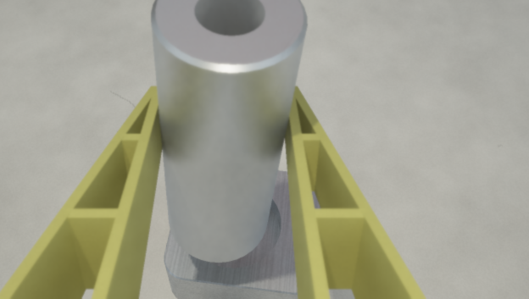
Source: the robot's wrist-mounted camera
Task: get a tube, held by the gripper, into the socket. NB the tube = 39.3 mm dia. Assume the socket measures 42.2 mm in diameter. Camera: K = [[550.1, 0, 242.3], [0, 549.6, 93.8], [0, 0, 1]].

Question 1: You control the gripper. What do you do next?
Tilt the tube's top 3° left, pivoting on its tip. Shift the tube 6 mm right and 10 mm away from the camera. Then push it straight in.
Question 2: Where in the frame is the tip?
[218, 215]
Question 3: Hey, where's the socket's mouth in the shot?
[233, 222]
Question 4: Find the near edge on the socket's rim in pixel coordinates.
[236, 267]
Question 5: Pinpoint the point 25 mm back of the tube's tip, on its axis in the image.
[220, 181]
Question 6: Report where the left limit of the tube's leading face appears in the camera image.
[168, 216]
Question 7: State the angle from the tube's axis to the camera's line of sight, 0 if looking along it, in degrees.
28
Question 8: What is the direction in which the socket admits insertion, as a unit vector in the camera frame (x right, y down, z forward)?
[0.00, 0.65, 0.76]
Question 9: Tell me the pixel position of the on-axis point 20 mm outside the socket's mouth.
[233, 199]
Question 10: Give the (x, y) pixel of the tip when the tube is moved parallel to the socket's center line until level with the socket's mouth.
[220, 243]
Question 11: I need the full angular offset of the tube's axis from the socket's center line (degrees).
4
